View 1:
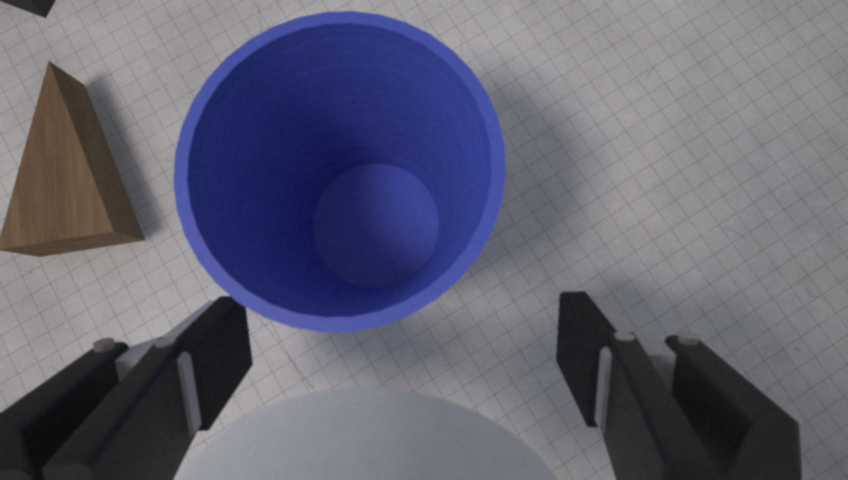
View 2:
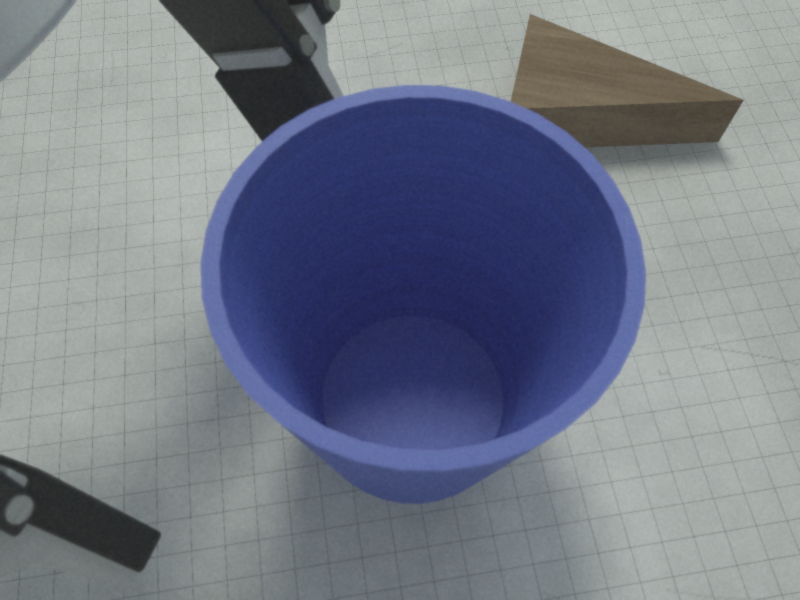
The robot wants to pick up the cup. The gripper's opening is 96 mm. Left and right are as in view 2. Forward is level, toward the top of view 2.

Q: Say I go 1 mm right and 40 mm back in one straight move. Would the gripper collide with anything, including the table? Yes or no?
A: Yes
